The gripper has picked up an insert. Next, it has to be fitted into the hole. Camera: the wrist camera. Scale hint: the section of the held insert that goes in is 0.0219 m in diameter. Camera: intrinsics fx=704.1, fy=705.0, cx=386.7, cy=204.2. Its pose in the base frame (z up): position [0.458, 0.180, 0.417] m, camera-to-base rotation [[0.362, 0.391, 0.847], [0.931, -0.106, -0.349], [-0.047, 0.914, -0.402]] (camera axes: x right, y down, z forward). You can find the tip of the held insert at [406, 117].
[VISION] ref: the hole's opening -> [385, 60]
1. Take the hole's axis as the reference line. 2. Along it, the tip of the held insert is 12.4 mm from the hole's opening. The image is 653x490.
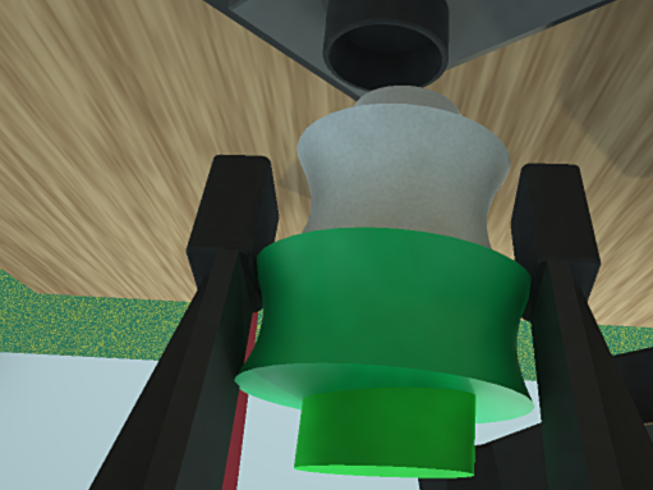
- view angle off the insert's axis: 57°
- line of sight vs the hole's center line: 55°
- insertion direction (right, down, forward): [0.05, -0.91, 0.40]
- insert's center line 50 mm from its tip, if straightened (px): [396, 379]
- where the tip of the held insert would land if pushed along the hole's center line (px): [409, 63]
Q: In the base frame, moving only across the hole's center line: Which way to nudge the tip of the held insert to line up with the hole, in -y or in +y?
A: -y
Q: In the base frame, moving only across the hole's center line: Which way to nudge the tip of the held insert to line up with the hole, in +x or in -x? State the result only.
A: -x
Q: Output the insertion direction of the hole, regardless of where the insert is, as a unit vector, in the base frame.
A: [0.00, 0.00, -1.00]
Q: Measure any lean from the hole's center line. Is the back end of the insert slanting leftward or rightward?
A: It slants leftward.
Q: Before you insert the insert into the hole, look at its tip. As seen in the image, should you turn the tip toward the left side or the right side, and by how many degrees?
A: The left side, 2 degrees
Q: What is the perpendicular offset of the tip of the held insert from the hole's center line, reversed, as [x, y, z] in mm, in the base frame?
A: [-2.4, -4.2, 0.0]
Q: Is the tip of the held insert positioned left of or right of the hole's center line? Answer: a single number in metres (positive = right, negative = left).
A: 0.0047
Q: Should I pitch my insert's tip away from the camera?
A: No.
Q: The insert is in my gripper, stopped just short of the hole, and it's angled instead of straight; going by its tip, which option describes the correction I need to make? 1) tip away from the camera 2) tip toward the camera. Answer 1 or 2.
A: 2
